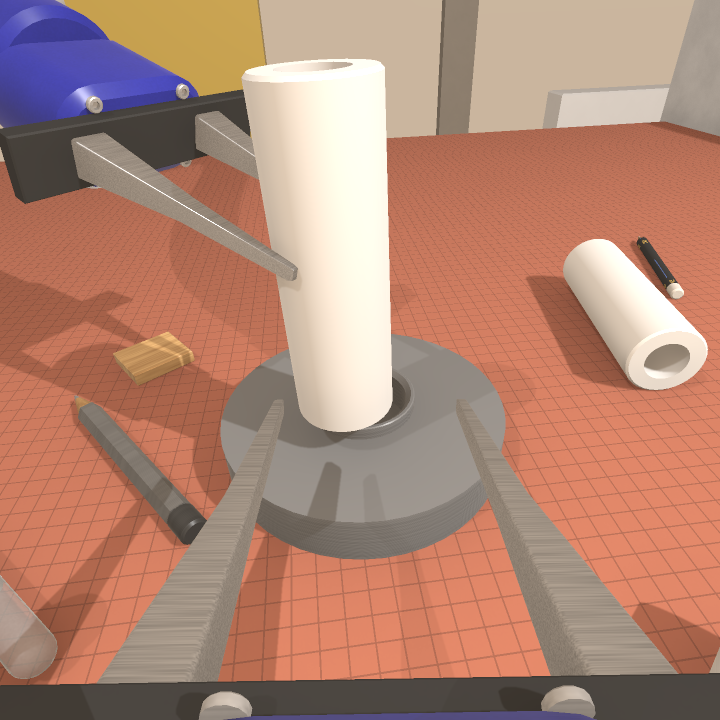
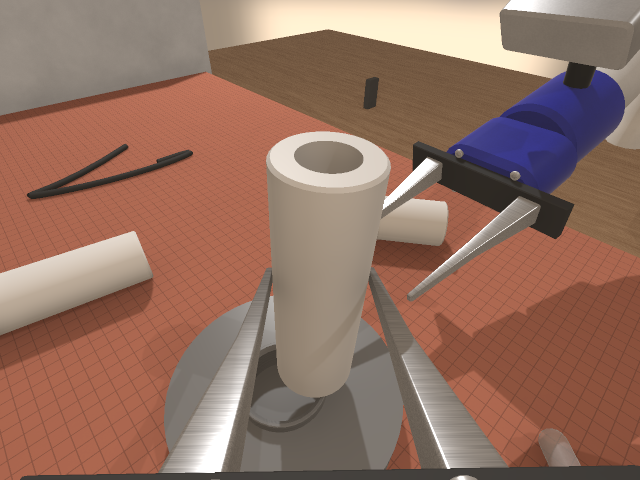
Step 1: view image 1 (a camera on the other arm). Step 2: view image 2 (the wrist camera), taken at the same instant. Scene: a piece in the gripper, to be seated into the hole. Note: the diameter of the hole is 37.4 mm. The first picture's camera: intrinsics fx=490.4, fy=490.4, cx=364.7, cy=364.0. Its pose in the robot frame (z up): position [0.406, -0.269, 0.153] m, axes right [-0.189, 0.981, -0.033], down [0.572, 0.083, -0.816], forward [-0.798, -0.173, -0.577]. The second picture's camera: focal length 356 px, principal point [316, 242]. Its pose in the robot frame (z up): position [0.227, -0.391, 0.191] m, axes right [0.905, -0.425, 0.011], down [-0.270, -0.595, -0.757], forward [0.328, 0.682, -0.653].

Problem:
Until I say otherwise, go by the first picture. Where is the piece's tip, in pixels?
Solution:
[345, 398]
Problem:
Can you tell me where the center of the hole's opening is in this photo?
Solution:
[361, 392]
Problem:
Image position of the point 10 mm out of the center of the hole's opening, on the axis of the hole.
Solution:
[360, 373]
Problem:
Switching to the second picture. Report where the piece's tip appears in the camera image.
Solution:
[314, 361]
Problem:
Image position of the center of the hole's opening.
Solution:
[282, 379]
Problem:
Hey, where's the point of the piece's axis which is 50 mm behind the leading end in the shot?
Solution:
[319, 292]
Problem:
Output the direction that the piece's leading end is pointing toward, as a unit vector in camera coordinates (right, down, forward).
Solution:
[-0.04, 0.76, 0.65]
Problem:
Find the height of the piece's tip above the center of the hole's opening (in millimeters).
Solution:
9.2 mm
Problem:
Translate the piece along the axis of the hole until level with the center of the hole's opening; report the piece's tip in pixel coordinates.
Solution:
[313, 371]
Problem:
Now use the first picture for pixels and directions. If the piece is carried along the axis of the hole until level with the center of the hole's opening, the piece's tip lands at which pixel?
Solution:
[347, 417]
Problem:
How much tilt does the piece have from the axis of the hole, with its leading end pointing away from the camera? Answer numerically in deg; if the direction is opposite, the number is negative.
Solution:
1.5
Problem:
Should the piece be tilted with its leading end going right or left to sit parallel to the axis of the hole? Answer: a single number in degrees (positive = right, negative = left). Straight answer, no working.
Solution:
-1.1
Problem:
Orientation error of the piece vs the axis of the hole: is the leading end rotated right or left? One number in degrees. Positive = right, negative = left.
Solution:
1.1
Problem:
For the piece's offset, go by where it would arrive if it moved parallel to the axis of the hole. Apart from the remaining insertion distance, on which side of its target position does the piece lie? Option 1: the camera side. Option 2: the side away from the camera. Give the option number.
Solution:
1
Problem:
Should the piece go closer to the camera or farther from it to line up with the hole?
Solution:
Farther
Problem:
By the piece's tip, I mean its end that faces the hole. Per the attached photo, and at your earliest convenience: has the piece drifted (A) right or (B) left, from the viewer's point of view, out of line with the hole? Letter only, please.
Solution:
B
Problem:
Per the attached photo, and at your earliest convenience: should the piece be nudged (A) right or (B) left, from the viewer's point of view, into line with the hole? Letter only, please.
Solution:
A
